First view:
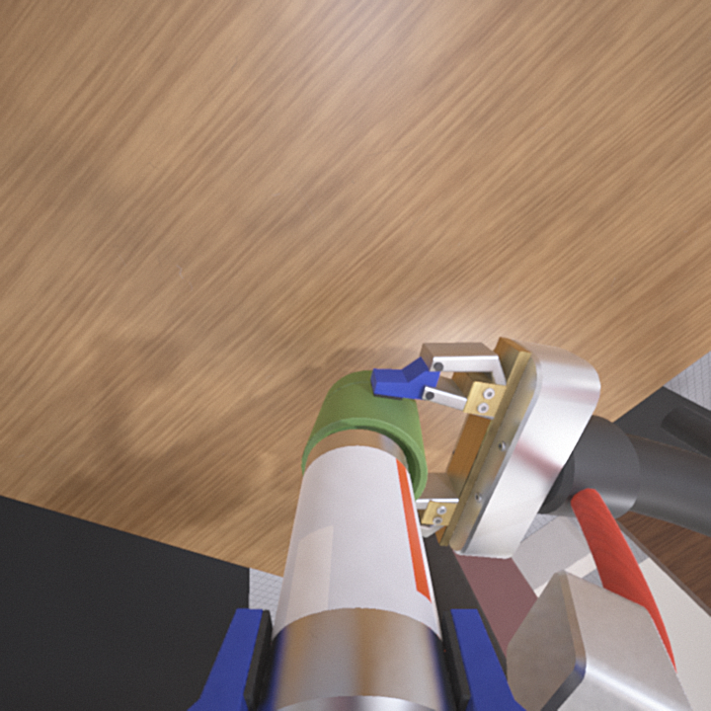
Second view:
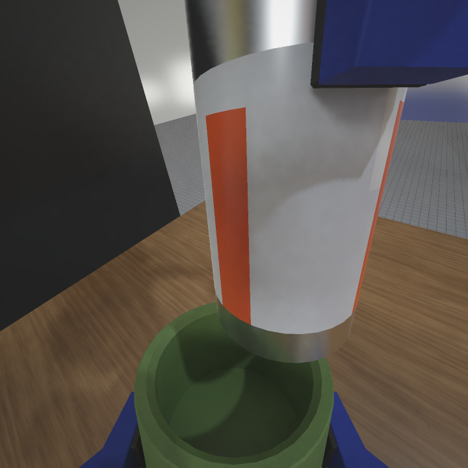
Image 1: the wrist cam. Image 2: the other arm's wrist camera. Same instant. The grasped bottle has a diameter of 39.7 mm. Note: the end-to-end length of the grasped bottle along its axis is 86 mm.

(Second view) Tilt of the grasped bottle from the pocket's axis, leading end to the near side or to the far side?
Far side
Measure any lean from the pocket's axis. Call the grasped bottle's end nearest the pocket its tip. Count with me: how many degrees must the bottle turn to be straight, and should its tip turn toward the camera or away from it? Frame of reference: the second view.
6.7 degrees, toward the camera.
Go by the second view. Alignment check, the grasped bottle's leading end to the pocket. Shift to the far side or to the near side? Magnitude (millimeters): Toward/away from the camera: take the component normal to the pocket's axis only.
Near side, 6.5 mm
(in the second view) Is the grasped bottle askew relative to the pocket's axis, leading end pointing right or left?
Right
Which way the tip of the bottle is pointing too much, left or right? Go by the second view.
It points too much to the right.
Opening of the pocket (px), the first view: [363, 472]
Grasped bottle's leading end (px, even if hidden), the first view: [356, 466]
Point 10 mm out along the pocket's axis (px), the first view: [361, 489]
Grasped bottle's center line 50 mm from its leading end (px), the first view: [356, 612]
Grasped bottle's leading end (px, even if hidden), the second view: [279, 307]
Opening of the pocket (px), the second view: [233, 354]
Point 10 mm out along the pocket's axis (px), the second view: [233, 328]
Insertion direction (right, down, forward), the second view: [0.00, 0.96, 0.29]
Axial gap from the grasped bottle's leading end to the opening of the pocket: 14.1 mm
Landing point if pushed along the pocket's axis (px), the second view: [277, 342]
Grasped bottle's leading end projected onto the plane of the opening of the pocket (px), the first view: [359, 444]
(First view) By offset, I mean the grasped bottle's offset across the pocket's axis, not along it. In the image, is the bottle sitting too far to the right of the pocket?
No
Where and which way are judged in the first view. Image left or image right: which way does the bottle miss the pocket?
Image left
